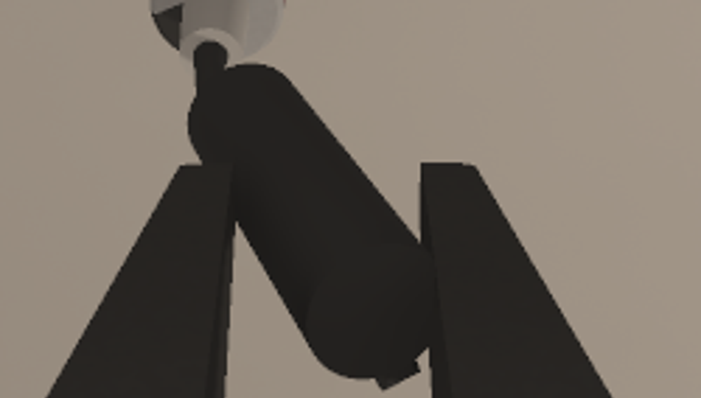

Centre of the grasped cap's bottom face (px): x=243, y=116
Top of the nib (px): x=206, y=89
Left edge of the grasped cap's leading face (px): x=186, y=118
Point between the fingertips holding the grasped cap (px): x=327, y=187
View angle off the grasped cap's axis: 29.7°
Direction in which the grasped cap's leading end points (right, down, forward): [-0.31, -0.28, 0.91]
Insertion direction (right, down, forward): [0.02, -0.46, 0.89]
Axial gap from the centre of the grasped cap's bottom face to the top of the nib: 3.6 mm
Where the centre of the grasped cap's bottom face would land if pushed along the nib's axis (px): x=245, y=91
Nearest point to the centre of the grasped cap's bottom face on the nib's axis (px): x=203, y=113
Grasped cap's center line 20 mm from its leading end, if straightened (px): x=230, y=277
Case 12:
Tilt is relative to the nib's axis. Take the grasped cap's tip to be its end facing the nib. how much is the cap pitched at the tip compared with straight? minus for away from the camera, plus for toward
-12.6°
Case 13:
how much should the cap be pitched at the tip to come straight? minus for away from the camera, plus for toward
+12.6°
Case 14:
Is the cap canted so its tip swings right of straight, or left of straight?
Left
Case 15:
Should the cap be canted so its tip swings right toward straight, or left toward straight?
Right
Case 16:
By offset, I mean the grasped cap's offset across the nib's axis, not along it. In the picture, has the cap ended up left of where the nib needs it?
No
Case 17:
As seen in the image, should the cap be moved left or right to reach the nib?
Left
